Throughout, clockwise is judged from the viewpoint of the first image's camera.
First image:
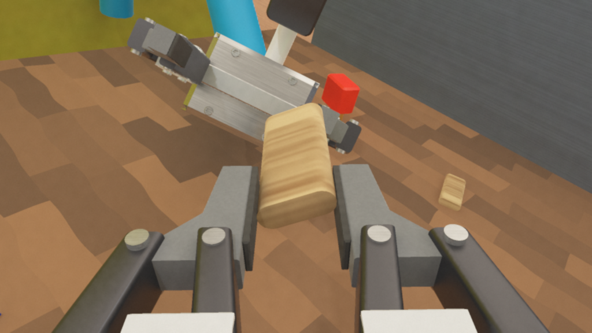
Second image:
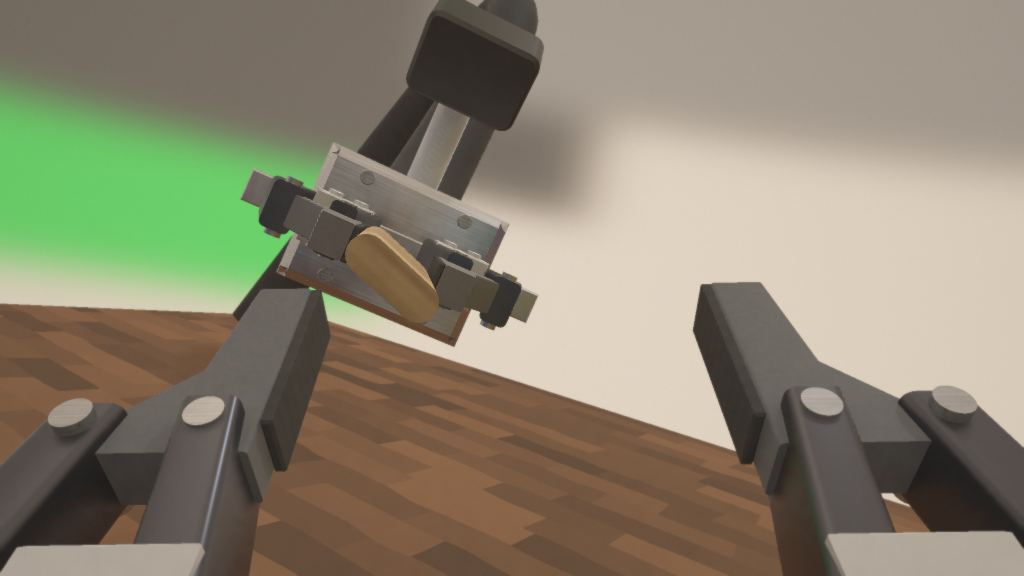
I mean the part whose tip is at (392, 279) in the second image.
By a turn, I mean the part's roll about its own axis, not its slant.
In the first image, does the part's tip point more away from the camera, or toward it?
Away
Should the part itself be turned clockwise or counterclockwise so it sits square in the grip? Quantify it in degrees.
19.5 degrees clockwise
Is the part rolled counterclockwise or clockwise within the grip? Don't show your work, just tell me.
Counterclockwise
